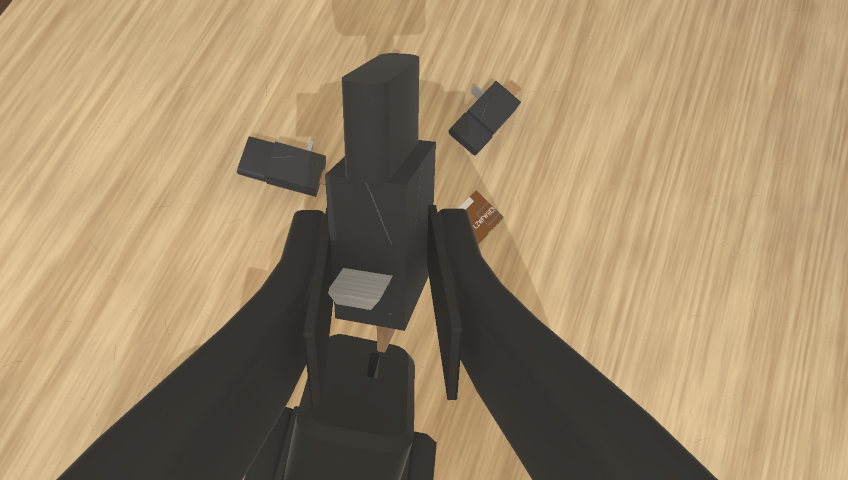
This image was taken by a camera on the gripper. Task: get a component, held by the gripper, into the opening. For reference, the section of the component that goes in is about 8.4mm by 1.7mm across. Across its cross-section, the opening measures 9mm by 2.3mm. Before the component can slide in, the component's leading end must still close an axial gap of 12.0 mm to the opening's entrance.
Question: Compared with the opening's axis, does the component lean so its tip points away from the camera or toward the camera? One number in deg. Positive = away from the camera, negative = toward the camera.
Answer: 6.9

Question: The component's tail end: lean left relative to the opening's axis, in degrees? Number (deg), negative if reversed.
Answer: 12.3

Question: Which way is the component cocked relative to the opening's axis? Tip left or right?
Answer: Right

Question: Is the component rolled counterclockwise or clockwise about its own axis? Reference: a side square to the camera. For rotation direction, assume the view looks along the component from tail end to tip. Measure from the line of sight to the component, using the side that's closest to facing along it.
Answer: Clockwise

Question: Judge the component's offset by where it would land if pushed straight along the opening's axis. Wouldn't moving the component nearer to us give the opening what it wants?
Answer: No

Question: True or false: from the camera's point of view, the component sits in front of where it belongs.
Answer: True

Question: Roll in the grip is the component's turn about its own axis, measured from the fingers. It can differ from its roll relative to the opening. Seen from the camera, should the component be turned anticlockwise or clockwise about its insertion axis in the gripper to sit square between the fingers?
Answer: Anticlockwise

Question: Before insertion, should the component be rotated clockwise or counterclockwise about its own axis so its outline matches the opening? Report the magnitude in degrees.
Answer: Counterclockwise, 13.6 degrees
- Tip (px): (387, 339)
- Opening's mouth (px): (373, 364)
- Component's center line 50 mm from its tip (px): (384, 107)
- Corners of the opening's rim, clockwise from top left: (370, 352), (379, 354), (377, 378), (366, 376)
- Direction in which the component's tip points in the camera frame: [-0.03, 0.87, 0.50]
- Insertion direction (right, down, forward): [-0.25, 0.88, 0.39]
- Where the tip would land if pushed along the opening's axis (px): (375, 383)
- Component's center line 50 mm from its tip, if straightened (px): (449, 109)
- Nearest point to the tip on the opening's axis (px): (384, 322)
